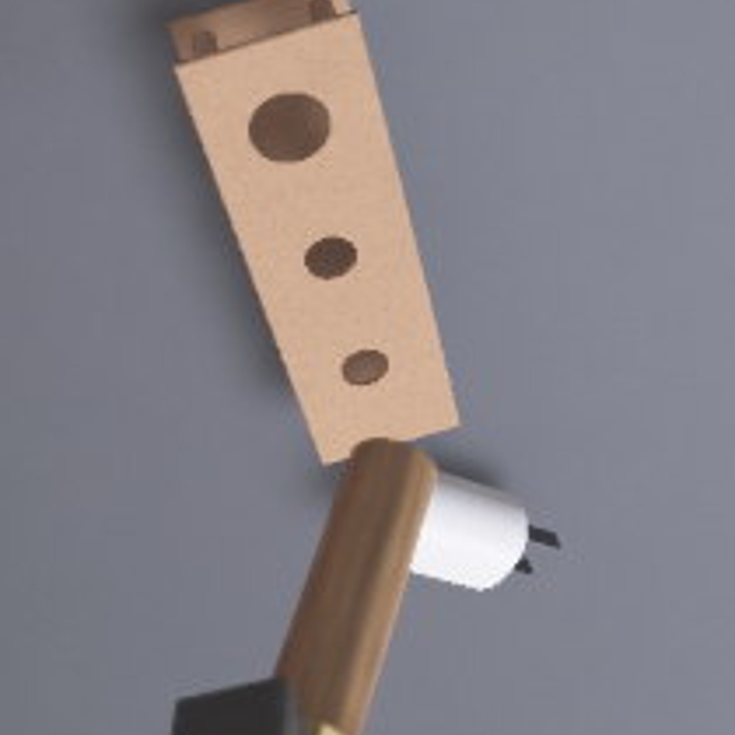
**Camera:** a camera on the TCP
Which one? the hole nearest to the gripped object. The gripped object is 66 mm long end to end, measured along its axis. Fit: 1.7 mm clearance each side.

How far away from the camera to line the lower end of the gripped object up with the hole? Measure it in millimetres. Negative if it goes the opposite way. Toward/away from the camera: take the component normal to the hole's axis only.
-5
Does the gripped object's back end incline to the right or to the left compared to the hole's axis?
left
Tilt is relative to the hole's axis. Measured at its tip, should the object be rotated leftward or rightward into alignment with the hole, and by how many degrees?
Leftward, 27°
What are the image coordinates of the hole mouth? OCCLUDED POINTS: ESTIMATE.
(289, 128)
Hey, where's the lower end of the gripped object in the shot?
(393, 465)
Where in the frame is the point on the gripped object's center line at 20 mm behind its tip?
(354, 586)
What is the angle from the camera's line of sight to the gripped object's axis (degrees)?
56
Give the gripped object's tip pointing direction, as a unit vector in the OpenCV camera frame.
[0.29, -0.70, 0.66]
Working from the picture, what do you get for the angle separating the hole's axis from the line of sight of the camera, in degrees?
33
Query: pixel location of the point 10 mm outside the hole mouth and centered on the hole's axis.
(297, 156)
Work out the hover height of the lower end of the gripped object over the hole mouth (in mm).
83
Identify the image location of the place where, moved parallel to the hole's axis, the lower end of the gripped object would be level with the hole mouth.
(306, 146)
